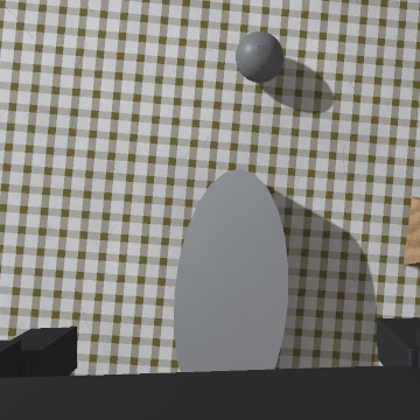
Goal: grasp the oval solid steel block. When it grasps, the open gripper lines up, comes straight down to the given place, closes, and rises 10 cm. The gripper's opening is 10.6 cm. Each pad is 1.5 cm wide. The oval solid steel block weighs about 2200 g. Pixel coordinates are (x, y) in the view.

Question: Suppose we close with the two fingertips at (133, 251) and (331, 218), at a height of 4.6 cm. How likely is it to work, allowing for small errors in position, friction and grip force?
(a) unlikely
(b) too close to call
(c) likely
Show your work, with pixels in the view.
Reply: Way in: clear.
Between the pads: nothing. They close 0.6 cm short of it.
Answer: a
